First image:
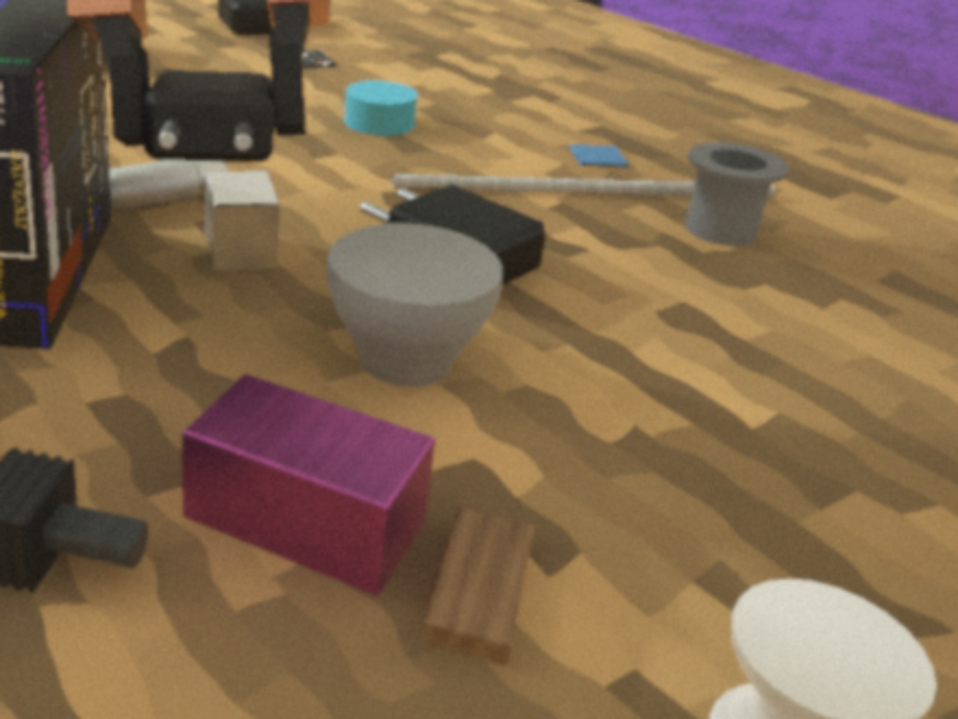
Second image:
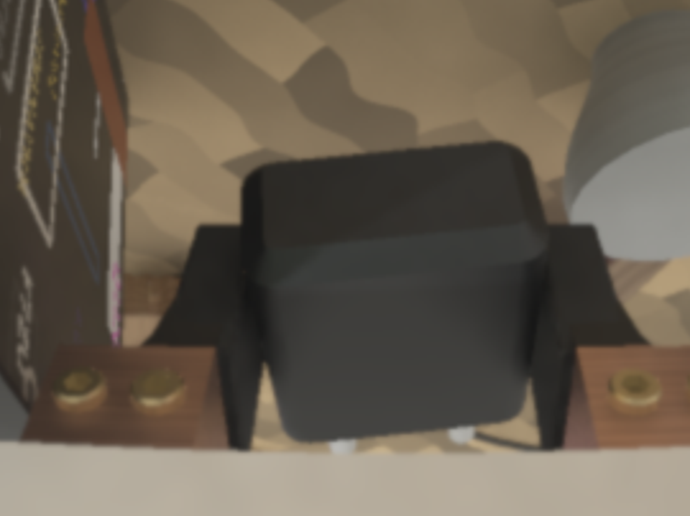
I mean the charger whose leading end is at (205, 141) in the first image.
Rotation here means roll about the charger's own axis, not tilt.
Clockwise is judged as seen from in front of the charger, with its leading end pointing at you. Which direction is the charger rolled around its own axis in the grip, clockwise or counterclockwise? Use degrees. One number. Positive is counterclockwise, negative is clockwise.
-6

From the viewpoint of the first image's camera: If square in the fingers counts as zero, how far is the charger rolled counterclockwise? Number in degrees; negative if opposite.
-6

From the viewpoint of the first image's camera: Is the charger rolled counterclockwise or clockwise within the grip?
Clockwise

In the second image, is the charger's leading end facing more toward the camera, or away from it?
Away

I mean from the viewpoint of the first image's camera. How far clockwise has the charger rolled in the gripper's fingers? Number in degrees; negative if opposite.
+6

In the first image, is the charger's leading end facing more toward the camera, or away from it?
Toward
